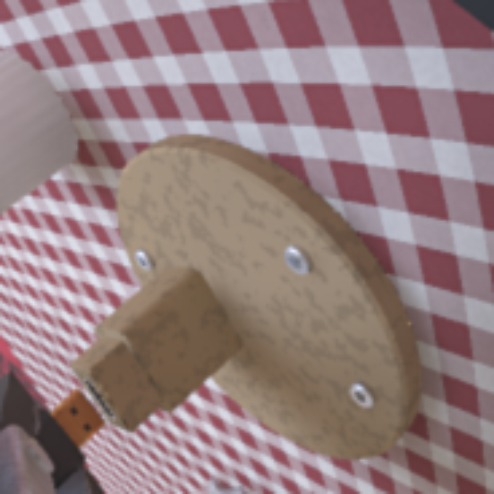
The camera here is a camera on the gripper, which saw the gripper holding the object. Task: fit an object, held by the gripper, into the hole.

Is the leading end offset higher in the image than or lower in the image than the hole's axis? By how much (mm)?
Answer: 0.0 mm
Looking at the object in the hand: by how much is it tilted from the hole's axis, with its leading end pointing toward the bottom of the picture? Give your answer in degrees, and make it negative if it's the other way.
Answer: -2
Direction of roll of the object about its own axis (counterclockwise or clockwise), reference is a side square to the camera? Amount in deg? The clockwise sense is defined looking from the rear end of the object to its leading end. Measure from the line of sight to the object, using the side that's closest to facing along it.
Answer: Clockwise, 17°
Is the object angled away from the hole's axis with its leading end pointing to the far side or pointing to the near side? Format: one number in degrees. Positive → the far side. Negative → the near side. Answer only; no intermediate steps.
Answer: 0
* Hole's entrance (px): (99, 399)
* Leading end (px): (91, 405)
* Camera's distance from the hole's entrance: 12.8 cm
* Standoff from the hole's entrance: 1.8 mm
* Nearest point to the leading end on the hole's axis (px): (91, 405)
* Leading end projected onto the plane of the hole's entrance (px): (99, 399)
